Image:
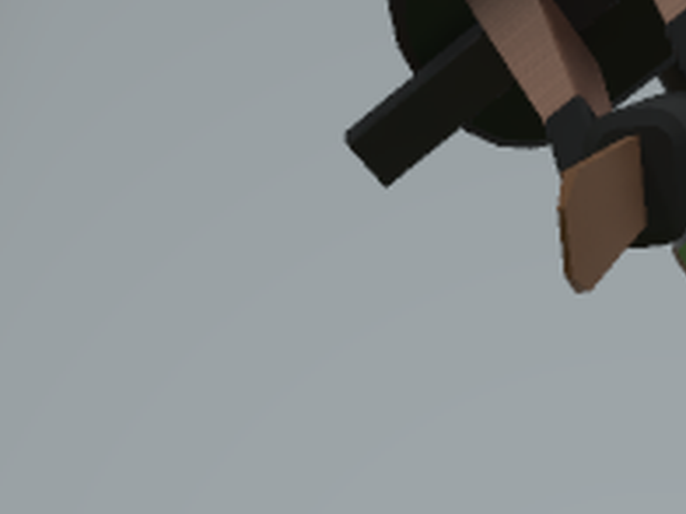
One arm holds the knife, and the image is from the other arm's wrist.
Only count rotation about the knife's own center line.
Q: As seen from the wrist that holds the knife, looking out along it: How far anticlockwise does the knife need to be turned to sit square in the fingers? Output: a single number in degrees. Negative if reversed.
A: -30

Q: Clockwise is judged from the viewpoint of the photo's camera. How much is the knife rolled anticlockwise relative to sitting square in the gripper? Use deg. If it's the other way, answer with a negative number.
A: -30

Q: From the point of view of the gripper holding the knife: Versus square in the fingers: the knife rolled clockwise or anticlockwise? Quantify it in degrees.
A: Anticlockwise, 30°

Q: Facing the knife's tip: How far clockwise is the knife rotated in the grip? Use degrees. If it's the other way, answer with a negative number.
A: 30
